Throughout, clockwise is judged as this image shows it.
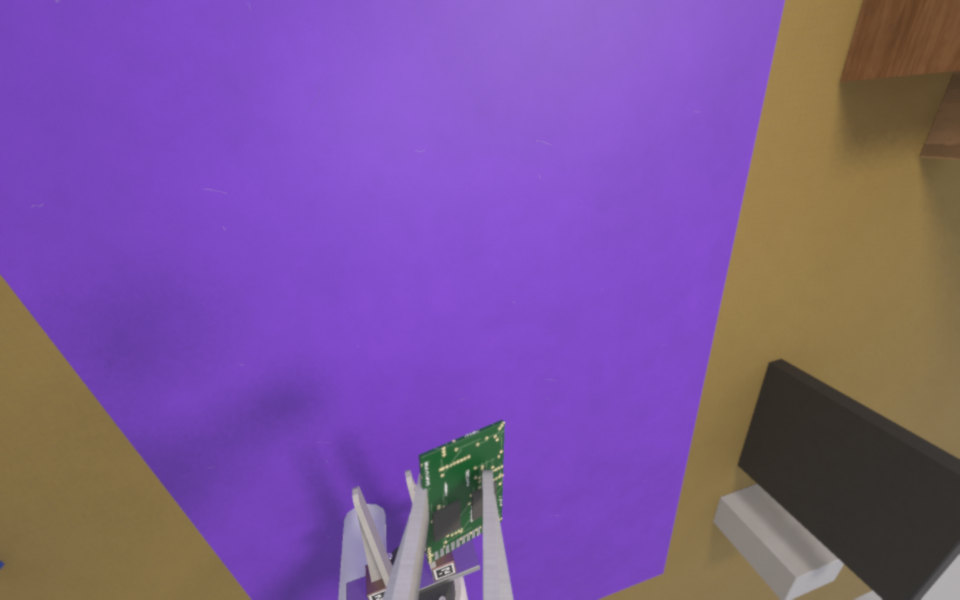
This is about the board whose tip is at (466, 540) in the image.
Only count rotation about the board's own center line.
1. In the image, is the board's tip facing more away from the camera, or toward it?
away

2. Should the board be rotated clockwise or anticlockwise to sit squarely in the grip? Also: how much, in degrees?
32° clockwise
